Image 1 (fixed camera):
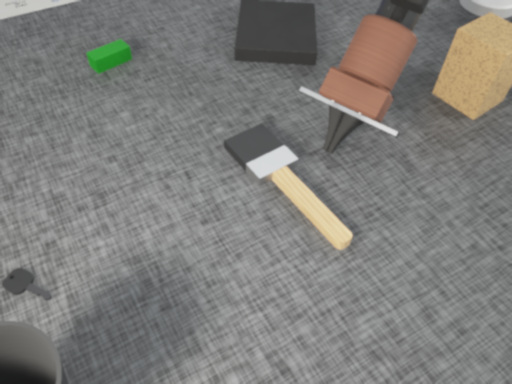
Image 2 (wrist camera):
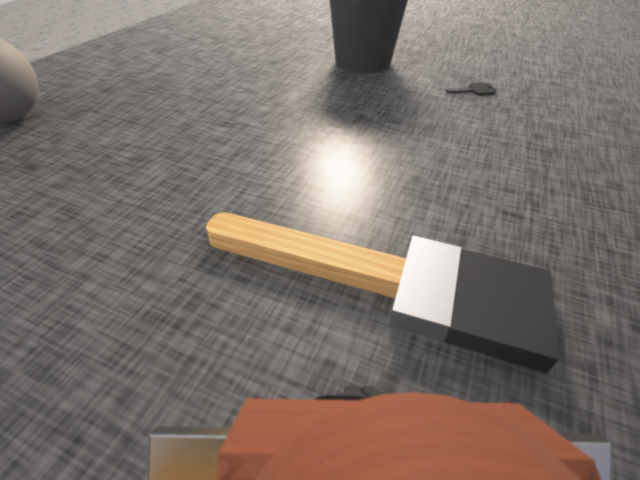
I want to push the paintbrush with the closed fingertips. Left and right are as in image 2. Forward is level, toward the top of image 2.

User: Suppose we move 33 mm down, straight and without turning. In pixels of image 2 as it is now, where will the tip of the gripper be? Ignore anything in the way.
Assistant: (353, 425)

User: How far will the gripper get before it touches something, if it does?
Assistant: About 4 mm

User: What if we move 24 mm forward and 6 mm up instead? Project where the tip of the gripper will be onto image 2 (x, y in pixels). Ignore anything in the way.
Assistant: (356, 334)
